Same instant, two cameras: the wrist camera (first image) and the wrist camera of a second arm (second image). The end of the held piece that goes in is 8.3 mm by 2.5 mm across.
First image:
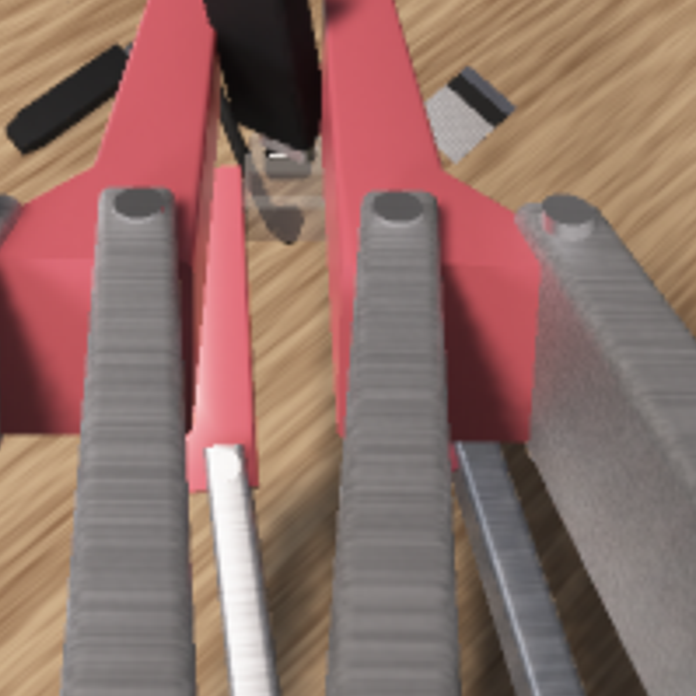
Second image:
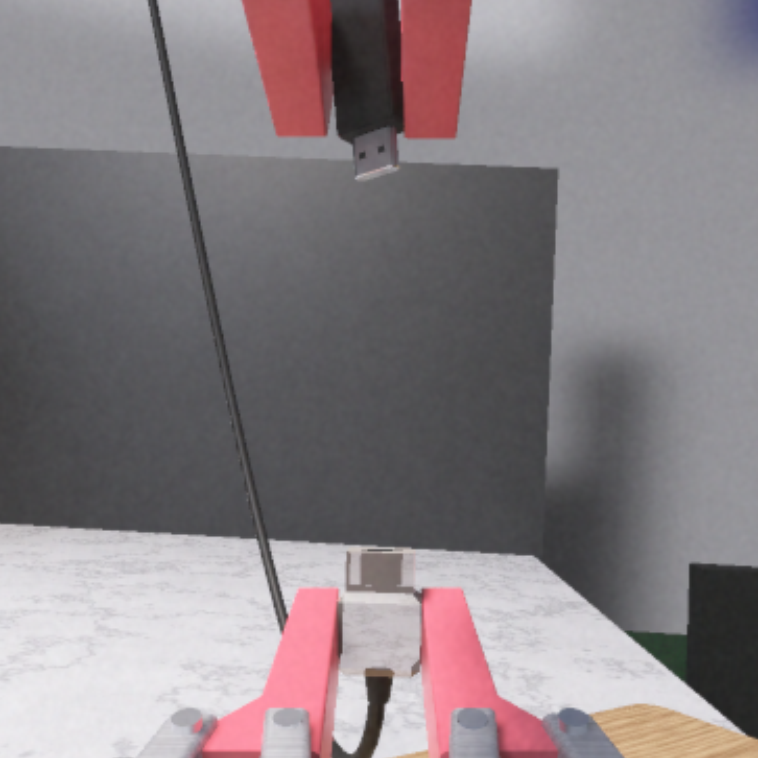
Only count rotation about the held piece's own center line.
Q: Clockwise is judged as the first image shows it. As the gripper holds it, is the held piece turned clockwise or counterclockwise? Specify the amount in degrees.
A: 27.3° clockwise

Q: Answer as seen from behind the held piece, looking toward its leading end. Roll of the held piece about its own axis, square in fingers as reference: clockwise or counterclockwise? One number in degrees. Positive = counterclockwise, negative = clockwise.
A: -27.3

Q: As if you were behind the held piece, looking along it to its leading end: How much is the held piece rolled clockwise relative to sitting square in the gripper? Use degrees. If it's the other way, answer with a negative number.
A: 27.3
